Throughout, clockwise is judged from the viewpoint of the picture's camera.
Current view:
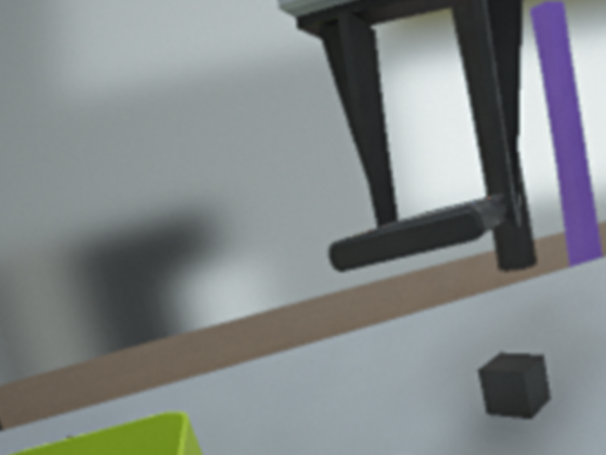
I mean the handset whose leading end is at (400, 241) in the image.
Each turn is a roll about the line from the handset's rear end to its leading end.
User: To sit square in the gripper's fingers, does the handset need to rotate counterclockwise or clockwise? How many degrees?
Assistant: Clockwise, 5°
